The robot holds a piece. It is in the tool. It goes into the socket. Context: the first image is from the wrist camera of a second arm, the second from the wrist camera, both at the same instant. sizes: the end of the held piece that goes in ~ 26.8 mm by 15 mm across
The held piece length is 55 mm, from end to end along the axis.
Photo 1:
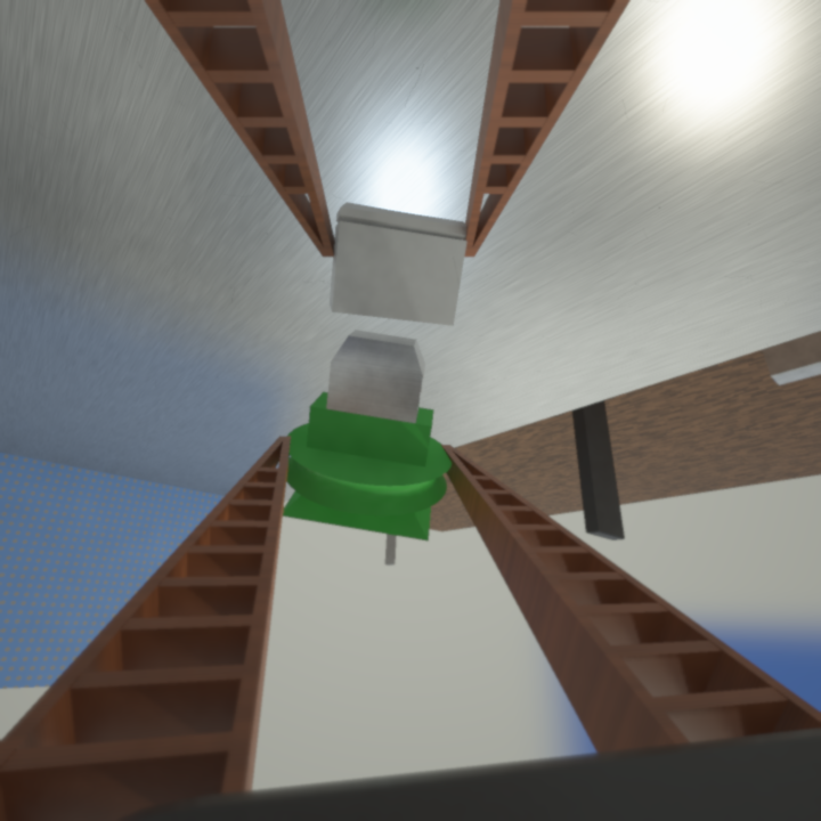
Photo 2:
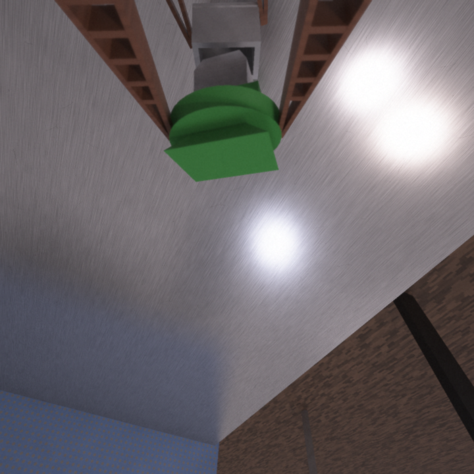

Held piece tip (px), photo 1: (383, 337)
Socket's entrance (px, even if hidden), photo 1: (388, 314)
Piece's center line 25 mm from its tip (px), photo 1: (373, 416)
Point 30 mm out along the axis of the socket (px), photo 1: (377, 408)
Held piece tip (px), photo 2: (224, 63)
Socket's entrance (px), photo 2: (227, 62)
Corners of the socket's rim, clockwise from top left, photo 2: (198, 48), (254, 47), (252, 75), (202, 76)
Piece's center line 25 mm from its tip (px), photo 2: (224, 105)
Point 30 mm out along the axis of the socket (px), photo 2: (228, 109)
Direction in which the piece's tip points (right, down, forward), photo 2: [-0.02, -0.98, 0.22]
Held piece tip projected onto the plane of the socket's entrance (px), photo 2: (223, 53)
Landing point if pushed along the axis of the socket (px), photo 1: (386, 315)
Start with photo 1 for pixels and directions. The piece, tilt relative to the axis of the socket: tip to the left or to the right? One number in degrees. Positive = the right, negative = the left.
0
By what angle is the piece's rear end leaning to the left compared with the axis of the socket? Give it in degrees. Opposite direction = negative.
0
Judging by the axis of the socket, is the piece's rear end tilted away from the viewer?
Yes
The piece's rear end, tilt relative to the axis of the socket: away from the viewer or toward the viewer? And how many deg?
Away, 2°
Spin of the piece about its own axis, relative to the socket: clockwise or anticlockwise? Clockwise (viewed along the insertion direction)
Anticlockwise
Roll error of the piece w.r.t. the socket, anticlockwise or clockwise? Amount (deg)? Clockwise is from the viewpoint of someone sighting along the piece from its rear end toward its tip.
Anticlockwise, 16°
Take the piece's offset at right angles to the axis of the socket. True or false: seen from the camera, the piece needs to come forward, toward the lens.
False
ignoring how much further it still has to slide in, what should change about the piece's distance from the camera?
make it farther
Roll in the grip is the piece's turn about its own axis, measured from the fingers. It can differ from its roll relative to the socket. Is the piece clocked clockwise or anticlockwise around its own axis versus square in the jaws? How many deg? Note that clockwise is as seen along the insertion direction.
Anticlockwise, 16°
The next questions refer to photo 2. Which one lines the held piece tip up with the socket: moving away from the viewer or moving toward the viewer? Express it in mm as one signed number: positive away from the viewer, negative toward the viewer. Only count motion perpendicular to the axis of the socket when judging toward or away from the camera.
+5.2
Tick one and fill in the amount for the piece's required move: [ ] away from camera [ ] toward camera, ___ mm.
Away from camera, 5.2 mm
